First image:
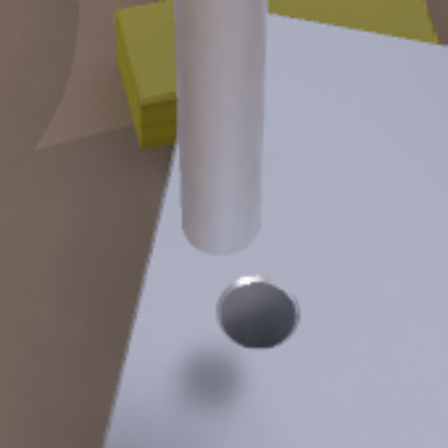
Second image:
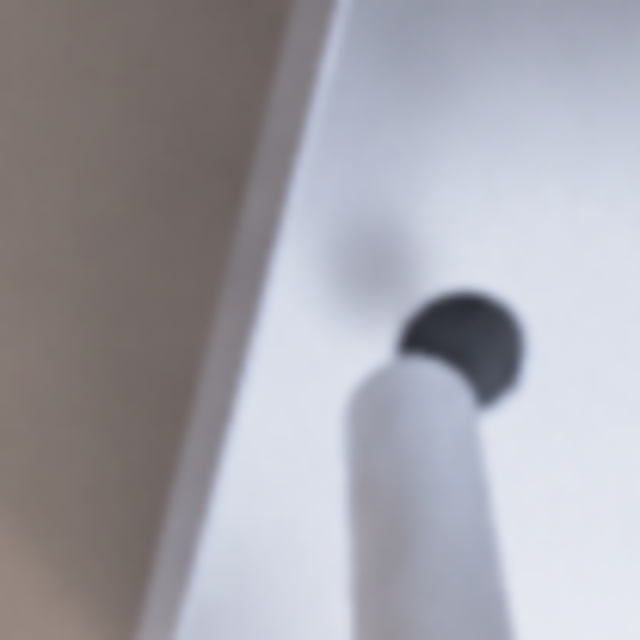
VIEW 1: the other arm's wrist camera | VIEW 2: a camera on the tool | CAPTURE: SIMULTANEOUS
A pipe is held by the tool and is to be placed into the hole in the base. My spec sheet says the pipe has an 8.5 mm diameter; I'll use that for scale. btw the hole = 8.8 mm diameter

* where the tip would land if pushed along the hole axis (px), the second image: x=391, y=342
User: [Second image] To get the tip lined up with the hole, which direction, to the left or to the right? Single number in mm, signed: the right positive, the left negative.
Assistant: 4.3
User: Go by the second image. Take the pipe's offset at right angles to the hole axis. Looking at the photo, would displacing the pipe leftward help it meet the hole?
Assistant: No
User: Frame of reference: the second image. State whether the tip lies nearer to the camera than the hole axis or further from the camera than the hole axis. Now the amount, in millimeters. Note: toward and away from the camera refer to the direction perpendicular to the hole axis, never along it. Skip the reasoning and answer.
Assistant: 2.4 mm nearer
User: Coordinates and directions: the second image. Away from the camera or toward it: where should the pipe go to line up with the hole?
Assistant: Away from it
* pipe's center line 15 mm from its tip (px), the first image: x=221, y=122
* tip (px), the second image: x=409, y=423
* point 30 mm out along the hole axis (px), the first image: x=276, y=127
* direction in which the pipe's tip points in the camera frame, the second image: [0.02, -0.52, 0.85]
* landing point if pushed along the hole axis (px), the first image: x=216, y=305
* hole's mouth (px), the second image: x=461, y=356
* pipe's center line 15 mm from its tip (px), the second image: x=420, y=522
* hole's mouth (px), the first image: x=258, y=312
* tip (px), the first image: x=221, y=221
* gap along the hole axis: 14.7 mm
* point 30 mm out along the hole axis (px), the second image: x=515, y=541
